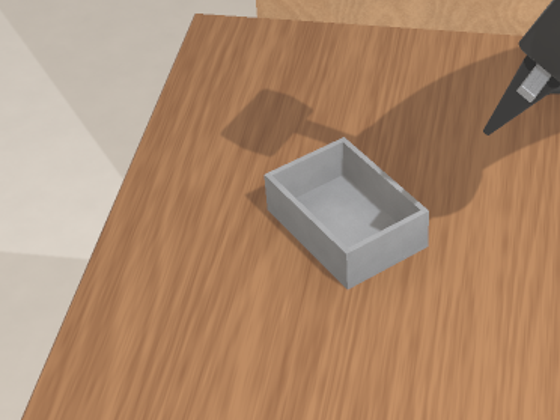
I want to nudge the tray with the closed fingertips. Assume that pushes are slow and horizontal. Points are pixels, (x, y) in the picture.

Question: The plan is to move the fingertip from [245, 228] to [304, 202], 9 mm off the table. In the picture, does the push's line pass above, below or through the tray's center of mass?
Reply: Above it

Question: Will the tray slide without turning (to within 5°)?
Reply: No
